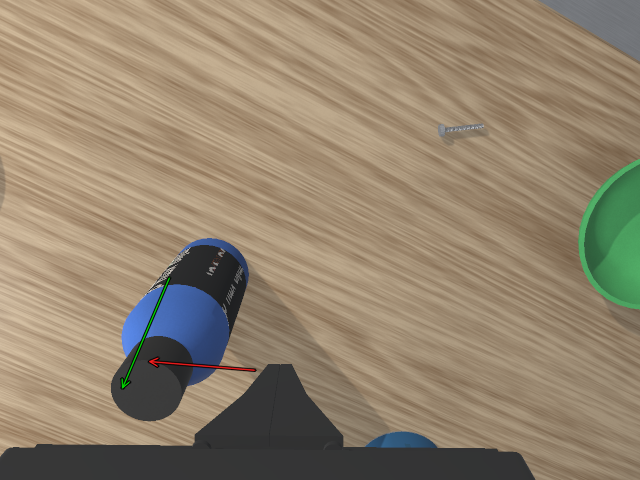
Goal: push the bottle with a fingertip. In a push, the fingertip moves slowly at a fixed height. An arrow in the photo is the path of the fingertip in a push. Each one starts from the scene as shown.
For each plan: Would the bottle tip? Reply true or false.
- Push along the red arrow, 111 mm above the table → true
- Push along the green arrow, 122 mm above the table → true
